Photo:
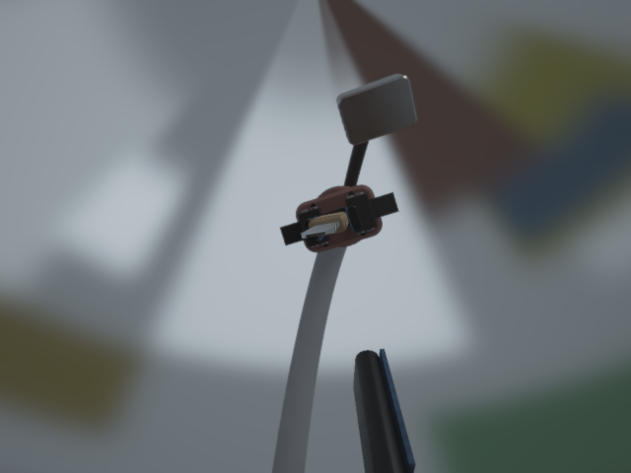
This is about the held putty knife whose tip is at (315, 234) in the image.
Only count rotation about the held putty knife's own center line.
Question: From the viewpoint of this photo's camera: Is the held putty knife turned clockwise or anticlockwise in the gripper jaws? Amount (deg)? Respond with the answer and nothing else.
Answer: Clockwise, 7°
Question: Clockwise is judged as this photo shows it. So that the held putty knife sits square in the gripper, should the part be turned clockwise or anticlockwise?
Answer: Anticlockwise
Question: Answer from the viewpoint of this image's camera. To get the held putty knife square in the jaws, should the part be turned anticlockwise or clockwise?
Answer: Anticlockwise
